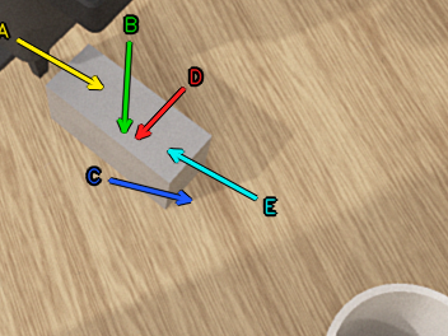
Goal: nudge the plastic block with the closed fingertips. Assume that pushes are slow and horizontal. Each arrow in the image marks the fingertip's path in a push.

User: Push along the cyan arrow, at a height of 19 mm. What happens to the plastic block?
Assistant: It slides along with almost no turn.
